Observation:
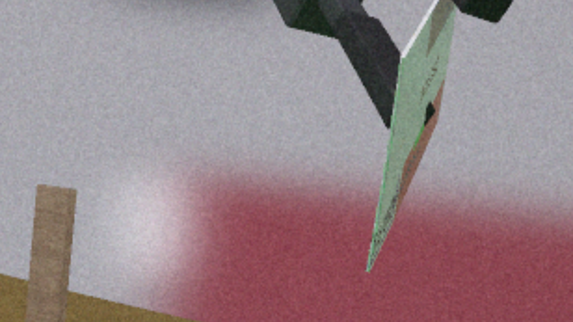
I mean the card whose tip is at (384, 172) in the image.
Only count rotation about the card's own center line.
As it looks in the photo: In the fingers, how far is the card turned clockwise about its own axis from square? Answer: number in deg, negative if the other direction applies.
-23.6
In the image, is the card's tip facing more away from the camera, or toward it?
Toward
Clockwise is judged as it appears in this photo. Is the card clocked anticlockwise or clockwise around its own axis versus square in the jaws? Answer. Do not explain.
Anticlockwise
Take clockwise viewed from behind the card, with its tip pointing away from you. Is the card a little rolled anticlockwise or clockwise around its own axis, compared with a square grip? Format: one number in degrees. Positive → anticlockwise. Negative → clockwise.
-23.6
